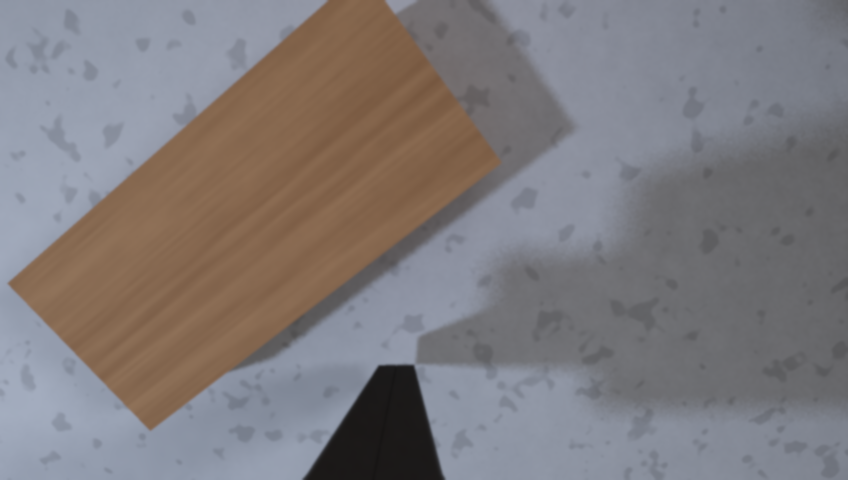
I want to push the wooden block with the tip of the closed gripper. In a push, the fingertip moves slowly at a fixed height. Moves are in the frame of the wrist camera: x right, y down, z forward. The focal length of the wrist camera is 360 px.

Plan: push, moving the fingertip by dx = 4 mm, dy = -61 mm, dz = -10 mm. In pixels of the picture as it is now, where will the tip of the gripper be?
(408, 152)

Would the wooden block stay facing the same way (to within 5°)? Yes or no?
No
